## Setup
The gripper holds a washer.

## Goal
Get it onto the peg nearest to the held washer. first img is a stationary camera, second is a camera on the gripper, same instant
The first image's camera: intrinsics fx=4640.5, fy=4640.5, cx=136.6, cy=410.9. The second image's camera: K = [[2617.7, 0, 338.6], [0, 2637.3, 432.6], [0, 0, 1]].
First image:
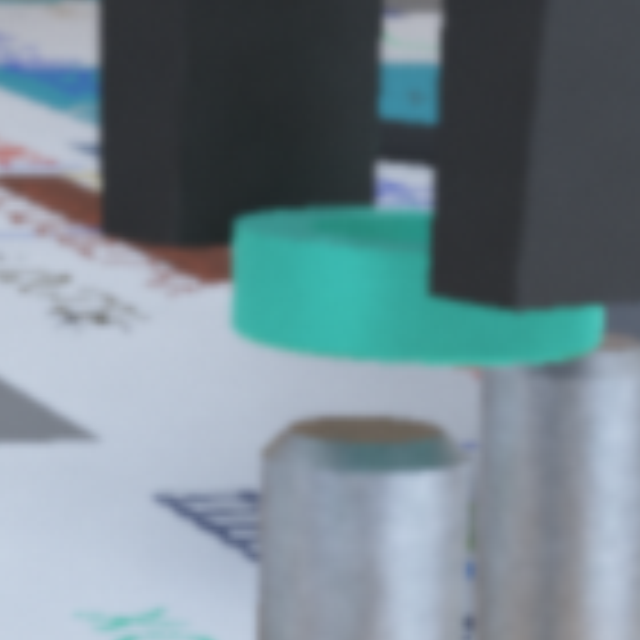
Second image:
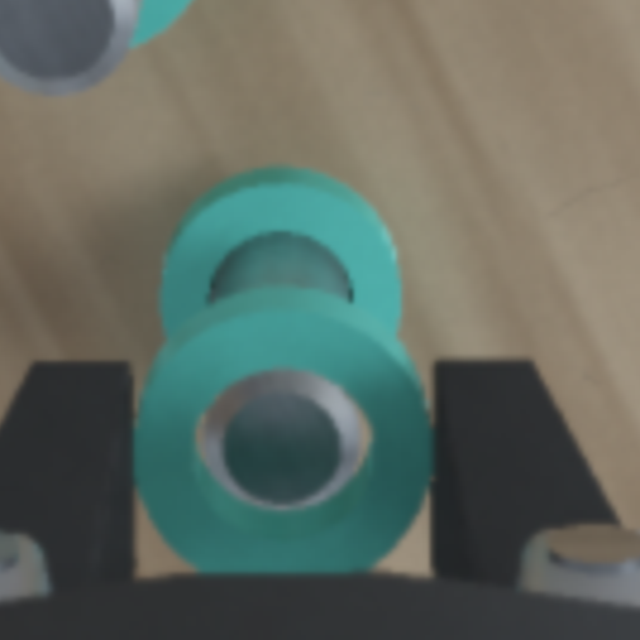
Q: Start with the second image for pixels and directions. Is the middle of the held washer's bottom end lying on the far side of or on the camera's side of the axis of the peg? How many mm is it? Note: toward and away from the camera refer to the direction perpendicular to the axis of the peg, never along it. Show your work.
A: The second image: leading end at (283, 426), peg at (282, 448)
The first image: leading end at (415, 338), peg at (365, 429)
Let g be the gap along the axis, d the offset away from the second image's camera, and s the offset to the right in the second image
s ≈ 0.1 mm
In the second image it looks -1.3 mm out along the axis: 0.36 g + 0.93 d = -1.3
In the first image it looks 4.2 mm out along the axis: 0.98 g - 0.12 d - 0.13 s = 4.2
Solving: g = 3.9 mm, d = -2.9 mm
Answer: 2.9 mm to the camera's side

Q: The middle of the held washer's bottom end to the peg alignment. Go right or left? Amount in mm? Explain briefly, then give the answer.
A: Leading end at (283, 426), peg at (282, 448)
Gap along the axis ≈ 3.9 mm
Pushed straight on, it lands at (282, 403)
Its miss has a component of 1.0 px right
Scale that way ≈ 16.71 px/mm
Offset = 1.0 / 16.71 = 0.1 mm
Answer: 0.1 mm left

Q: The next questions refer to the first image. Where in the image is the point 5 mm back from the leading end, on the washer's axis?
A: (420, 230)

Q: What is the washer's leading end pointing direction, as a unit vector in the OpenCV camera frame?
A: [-0.04, 0.99, 0.16]

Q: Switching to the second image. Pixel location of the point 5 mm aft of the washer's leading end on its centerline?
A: (283, 455)

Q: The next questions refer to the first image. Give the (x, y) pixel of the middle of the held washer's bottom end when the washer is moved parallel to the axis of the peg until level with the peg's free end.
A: (413, 423)
